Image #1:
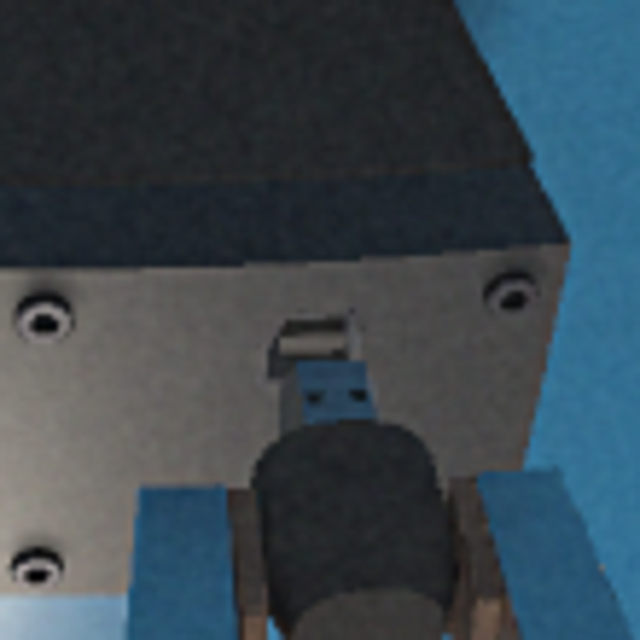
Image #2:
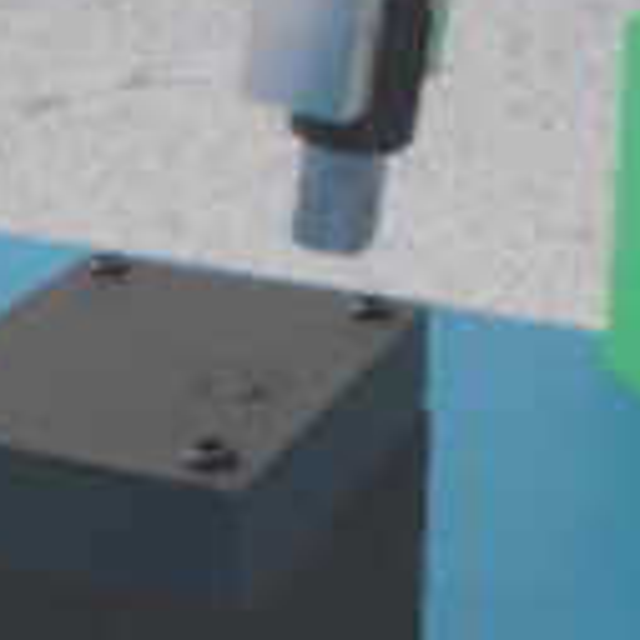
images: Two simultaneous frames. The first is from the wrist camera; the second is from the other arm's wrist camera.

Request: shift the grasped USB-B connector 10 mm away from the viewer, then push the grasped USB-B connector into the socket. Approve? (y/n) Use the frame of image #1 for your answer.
No. Swing the grasped USB-B connector's tail end 4° to the right and 8° away from the viewer, pivoting on its tip. Roll it 2° clockwise, as seen from its tail end. Then make that move, and push it straight in.
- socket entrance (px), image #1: x=313, y=348
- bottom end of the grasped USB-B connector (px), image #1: x=327, y=392
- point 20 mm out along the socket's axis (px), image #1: x=354, y=490
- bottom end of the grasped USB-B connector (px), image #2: x=334, y=244
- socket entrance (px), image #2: x=239, y=384
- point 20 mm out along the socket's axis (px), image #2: x=237, y=216
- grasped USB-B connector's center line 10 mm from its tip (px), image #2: x=347, y=155
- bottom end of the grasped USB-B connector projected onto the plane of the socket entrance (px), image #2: x=333, y=389
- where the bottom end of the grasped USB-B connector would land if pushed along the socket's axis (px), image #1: x=293, y=271
